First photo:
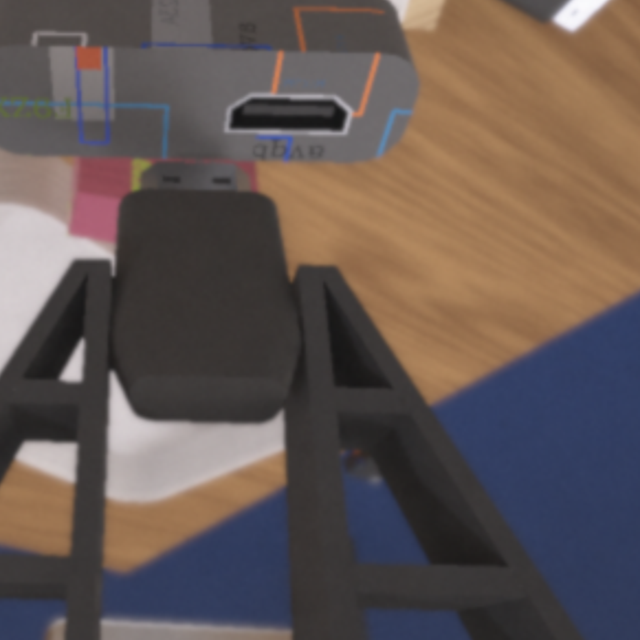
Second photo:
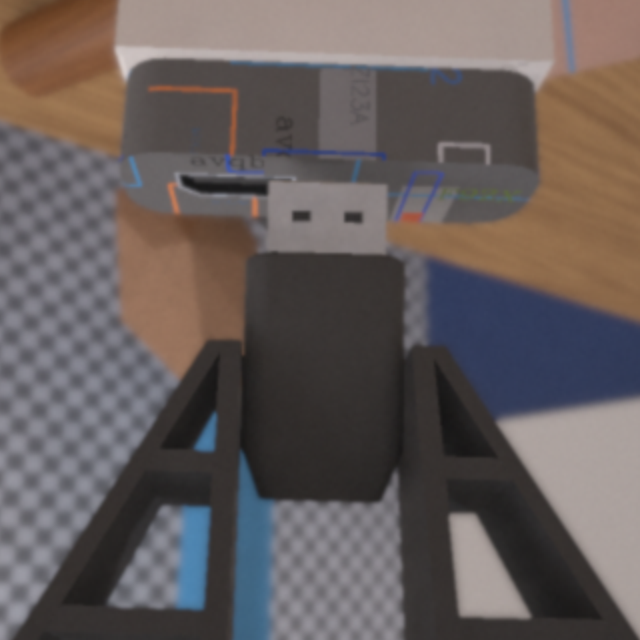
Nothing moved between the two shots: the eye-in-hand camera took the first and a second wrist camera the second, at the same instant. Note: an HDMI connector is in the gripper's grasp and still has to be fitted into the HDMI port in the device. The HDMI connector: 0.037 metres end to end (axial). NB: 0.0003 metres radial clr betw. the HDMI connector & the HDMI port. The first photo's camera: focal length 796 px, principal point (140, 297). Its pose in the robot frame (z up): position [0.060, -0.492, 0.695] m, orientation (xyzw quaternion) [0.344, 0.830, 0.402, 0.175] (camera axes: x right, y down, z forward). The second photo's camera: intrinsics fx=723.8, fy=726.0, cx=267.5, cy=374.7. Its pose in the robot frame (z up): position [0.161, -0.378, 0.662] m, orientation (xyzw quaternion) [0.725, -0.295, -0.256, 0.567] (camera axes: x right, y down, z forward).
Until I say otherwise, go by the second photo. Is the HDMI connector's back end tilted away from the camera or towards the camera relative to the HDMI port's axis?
Away
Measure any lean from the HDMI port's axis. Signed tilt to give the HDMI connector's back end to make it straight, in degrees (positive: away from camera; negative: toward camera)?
-9°
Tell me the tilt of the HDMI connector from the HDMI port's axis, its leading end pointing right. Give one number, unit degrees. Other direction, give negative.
0
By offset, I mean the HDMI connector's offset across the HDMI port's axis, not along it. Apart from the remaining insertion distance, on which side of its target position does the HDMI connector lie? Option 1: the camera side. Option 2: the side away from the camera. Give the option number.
1
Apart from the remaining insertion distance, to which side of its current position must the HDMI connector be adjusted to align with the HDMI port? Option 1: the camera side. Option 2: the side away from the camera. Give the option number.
2
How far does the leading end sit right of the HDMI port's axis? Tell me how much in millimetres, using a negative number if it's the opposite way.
11.4
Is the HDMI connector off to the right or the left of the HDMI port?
It's off to the right.
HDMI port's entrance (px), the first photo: (289, 114)
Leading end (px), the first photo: (194, 175)
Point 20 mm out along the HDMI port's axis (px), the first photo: (307, 233)
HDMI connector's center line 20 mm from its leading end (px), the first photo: (199, 278)
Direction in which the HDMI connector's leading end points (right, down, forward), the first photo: [0.02, -0.68, 0.73]
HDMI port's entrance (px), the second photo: (236, 185)
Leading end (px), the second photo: (326, 187)
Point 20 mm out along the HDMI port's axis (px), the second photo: (228, 331)
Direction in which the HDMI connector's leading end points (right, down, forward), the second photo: [0.03, -1.00, 0.06]
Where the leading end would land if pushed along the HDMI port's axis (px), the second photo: (326, 160)
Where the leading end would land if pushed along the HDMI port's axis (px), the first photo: (193, 156)
